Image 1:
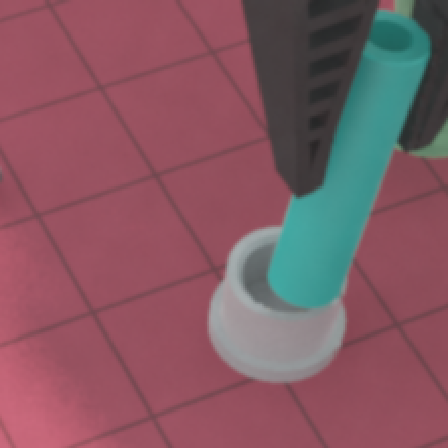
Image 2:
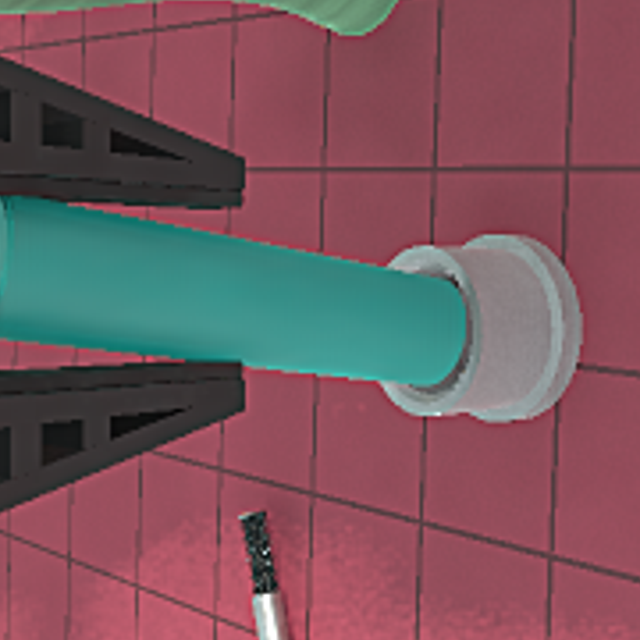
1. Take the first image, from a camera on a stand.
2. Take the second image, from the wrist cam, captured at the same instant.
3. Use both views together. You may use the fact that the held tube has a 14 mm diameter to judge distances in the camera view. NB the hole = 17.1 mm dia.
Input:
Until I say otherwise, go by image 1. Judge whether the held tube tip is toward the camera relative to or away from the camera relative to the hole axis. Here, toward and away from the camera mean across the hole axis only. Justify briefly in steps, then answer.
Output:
Image 1: leading end at (304, 280), hole at (286, 272)
Image 2: leading end at (430, 331), hole at (422, 331)
Let g be the gap along the axis, d the offset away from image 1's camera, and s the offset to the right in image 1
s ≈ 3.5 mm
In image 1 it looks -0.8 mm out along the axis: 0.64 g + 0.76 d - 0.01 s = -0.8
In image 2 it looks 0.1 mm across the axis (down is positive): -0.7 d - 0.71 s = 0.1
Solving: g = 3.2 mm, d = -3.7 mm
=> toward

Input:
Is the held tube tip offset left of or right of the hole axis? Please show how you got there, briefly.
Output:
Leading end at (304, 280), hole at (286, 272)
Gap along the axis ≈ 3.2 mm
Pushed straight in, it lands at (301, 291)
Its miss has a component of 18.7 px right
Scale that way ≈ 5.28 px/mm
Offset = 18.7 / 5.28 = 3.5 mm
=> right

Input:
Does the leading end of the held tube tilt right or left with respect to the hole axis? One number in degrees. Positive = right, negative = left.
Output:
-5

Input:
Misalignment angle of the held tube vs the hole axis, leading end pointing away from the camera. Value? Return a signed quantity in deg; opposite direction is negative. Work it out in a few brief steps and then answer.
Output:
If it were straight, the held tube would be seen about 40° from end-on
It's seen about 48° from end-on
Its back end leans 48 - 40 = 8° away from the camera, so its leading end points toward the camera
=> -8
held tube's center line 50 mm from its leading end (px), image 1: (382, 56)
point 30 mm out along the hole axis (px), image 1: (311, 161)
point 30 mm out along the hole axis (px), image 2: (218, 339)
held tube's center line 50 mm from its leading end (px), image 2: (20, 268)
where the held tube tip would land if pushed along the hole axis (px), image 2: (449, 330)

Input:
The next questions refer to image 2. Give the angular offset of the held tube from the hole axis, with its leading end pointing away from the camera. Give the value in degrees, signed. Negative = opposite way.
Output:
-2

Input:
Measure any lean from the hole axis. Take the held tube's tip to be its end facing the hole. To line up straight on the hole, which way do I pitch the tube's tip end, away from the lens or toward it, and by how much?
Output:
Away from the lens, 2°
